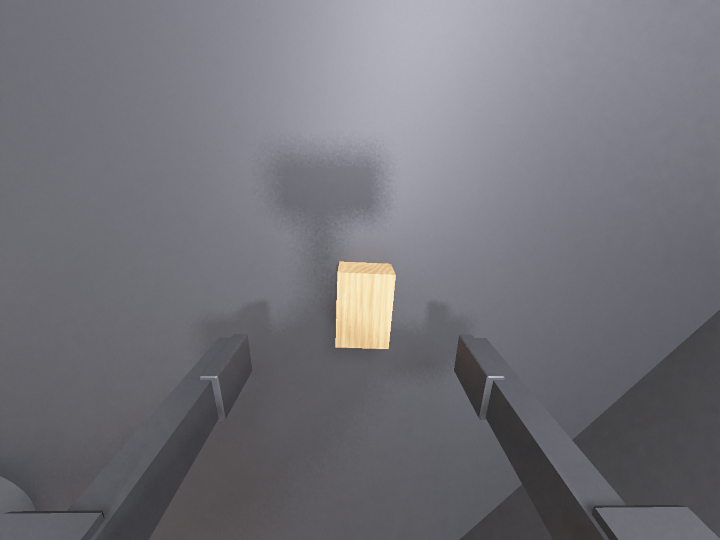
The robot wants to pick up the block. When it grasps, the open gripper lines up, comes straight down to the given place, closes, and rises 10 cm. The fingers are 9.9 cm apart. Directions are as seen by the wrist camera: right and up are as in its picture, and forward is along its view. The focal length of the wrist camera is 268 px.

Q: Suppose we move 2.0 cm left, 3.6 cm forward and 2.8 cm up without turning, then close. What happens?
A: It's held firmly, and lifts cleanly.

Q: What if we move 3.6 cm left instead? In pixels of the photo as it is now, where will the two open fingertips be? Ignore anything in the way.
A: [175, 352] and [382, 353]

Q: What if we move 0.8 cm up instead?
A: [250, 336] and [455, 337]
